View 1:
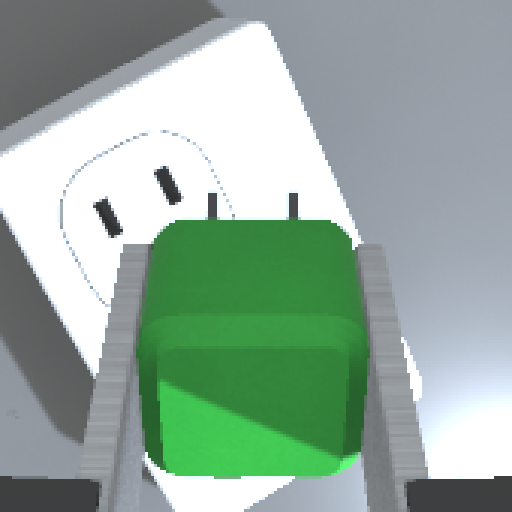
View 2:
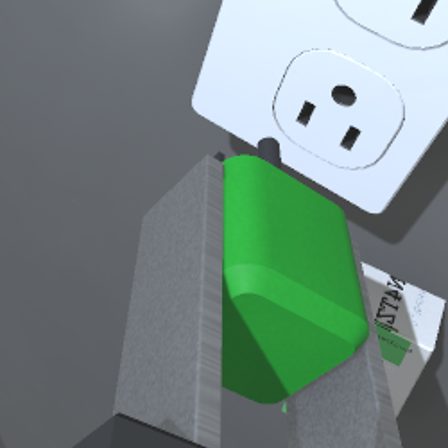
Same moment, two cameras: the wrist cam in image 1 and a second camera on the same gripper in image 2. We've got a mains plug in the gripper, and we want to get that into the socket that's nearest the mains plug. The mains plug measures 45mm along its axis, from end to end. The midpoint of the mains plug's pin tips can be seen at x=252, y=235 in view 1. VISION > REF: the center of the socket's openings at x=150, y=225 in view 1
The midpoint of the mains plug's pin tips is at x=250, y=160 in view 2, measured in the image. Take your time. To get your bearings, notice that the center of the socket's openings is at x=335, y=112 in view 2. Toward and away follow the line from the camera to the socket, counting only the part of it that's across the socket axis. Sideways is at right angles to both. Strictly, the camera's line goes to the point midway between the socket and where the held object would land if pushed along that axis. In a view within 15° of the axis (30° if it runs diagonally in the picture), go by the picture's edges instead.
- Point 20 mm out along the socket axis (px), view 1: x=180, y=250
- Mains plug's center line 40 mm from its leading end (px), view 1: x=252, y=393
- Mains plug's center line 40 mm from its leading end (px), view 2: x=257, y=326
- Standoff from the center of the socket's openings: 29.1 mm
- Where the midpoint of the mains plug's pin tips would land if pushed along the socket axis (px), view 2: x=299, y=90
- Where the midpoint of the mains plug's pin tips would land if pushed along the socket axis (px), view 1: x=199, y=201
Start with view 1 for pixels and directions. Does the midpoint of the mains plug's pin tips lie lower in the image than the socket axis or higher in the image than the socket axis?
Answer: Higher
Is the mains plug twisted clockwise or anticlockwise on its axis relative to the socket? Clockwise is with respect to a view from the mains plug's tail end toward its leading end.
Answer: Clockwise
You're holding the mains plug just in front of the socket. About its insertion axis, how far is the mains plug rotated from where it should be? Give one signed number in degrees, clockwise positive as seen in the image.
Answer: +22°
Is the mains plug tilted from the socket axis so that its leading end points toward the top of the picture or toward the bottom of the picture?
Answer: Up
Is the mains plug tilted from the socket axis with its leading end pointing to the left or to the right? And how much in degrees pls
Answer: Right, 19°
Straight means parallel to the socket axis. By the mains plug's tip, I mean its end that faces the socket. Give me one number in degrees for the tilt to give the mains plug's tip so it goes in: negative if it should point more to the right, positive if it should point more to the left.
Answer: +19°
